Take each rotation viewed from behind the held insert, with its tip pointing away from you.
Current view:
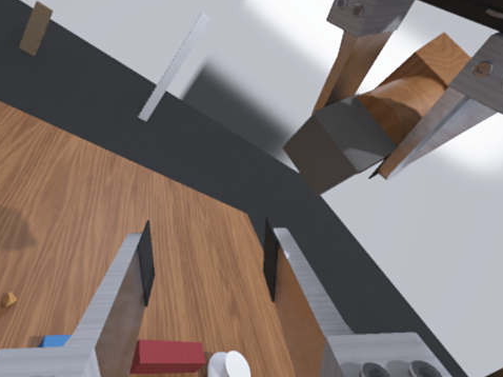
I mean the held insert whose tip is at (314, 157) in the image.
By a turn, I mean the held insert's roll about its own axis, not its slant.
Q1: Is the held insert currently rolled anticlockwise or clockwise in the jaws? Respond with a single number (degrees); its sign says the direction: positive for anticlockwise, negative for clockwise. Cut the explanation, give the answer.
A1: +17

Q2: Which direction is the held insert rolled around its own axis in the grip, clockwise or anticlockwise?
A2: Anticlockwise
